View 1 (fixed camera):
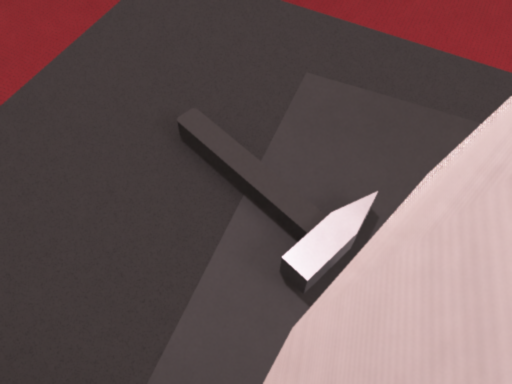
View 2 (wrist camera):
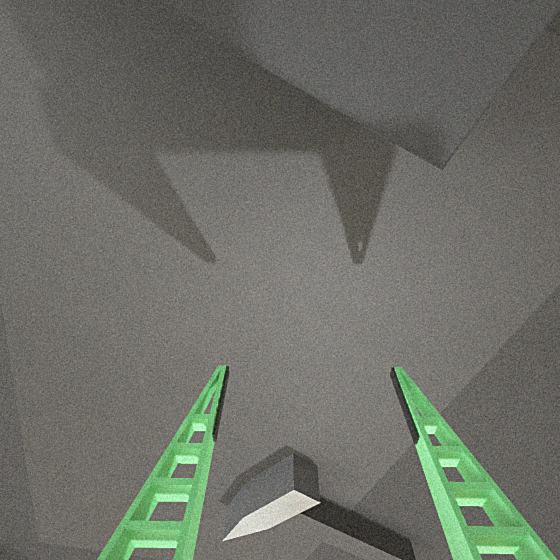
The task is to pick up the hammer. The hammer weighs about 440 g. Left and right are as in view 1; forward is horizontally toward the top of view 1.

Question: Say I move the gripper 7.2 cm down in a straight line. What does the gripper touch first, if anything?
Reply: The table
